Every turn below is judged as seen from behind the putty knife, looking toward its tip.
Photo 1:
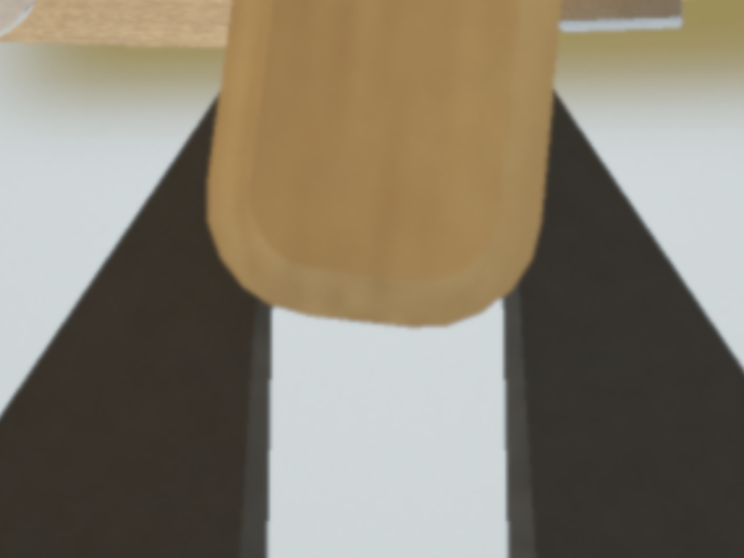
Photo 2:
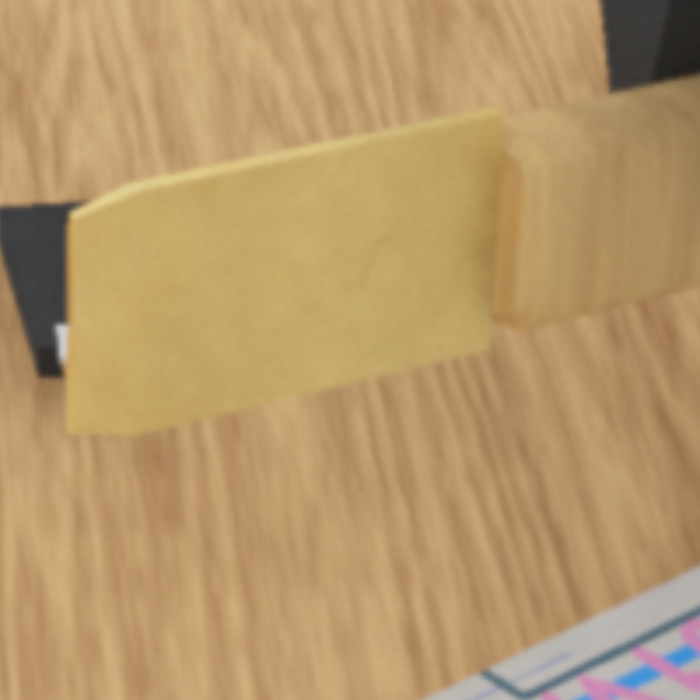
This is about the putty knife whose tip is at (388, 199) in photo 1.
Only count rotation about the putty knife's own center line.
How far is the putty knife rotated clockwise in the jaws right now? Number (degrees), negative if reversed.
6
